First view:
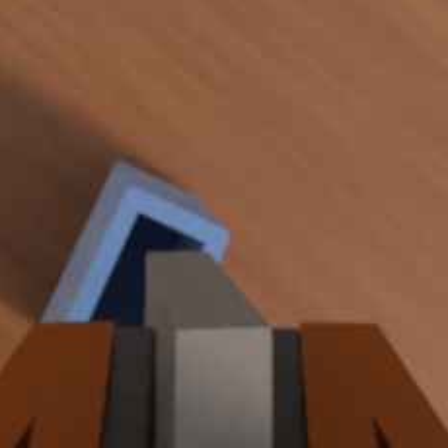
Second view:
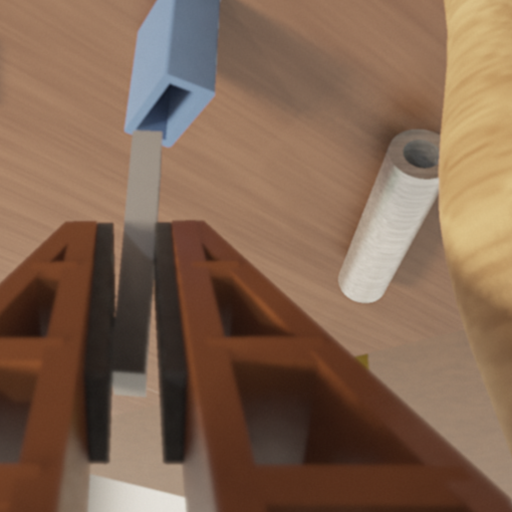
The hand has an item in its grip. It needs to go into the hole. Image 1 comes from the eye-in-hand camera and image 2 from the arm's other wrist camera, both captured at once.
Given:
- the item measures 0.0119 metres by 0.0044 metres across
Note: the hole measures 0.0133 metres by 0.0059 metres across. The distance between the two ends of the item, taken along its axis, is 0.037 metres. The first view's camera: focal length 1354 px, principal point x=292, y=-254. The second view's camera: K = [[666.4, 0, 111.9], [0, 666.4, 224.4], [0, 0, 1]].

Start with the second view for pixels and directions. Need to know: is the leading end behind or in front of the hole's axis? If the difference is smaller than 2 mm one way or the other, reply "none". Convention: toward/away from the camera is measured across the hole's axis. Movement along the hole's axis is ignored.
none
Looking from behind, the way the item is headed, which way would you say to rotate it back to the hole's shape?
Clockwise.
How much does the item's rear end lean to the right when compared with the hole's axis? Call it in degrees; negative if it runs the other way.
2
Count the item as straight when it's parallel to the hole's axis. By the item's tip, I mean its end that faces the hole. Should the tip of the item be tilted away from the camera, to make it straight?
Yes
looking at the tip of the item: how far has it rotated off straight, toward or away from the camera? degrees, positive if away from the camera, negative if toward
-3°
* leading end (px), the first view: x=176, y=339
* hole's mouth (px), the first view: x=134, y=310
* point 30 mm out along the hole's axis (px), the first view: x=162, y=410
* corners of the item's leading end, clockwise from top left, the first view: x=146, y=252, x=207, y=251, x=206, y=428, x=143, y=431
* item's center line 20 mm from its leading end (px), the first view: x=196, y=394
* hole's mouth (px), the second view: x=167, y=113
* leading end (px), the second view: x=147, y=153
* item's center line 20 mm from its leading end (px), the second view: x=138, y=267
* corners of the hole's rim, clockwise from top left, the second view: x=169, y=82, x=202, y=95, x=165, y=140, x=135, y=129
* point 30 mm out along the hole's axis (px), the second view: x=151, y=274
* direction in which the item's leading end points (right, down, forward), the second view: [0.09, -0.88, 0.46]
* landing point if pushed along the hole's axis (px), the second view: x=152, y=110
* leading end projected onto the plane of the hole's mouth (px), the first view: x=166, y=315
